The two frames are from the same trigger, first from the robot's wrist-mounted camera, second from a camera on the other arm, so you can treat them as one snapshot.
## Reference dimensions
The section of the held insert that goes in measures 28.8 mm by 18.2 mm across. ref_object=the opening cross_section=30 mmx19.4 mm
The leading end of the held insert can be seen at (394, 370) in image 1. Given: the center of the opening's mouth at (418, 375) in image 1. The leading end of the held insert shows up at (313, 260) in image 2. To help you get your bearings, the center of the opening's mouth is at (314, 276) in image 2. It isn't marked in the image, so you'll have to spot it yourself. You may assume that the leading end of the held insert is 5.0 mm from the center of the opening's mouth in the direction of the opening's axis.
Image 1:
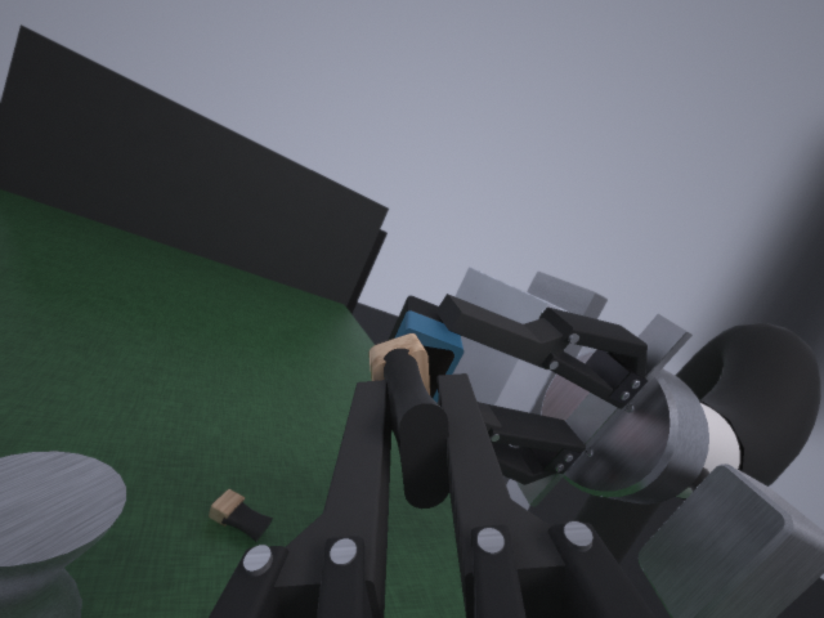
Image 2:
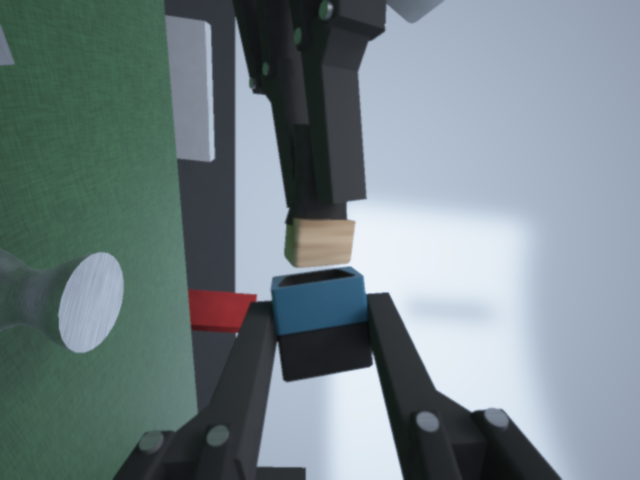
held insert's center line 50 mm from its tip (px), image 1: (422, 449)
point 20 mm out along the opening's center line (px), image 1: (418, 406)
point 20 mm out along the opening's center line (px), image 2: (308, 227)
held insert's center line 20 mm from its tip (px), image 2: (318, 214)
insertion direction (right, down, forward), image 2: [0.12, 0.99, 0.10]
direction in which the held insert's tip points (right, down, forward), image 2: [-0.10, 0.98, 0.20]
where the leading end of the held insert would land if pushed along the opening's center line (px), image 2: (315, 271)
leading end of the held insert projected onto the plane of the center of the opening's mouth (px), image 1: (395, 363)

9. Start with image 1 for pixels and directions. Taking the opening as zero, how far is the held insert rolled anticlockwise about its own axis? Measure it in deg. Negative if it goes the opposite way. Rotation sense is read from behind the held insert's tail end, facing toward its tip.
26

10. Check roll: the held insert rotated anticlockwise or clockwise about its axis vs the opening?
anticlockwise

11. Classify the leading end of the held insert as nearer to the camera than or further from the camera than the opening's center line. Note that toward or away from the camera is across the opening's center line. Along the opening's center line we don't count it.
nearer

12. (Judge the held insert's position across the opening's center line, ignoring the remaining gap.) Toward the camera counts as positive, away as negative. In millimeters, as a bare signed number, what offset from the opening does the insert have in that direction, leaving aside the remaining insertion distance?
5

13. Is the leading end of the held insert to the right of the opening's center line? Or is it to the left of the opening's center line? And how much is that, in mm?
left, 9 mm

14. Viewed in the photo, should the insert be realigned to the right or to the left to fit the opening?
Right

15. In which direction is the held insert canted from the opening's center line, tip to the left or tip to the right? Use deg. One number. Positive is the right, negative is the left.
-11

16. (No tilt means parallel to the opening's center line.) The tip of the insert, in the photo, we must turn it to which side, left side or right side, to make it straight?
right

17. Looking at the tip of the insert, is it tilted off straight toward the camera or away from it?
Away

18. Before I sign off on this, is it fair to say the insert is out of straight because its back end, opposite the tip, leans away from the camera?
No

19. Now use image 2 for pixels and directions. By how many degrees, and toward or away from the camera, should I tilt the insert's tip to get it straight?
6 degrees, toward the camera.
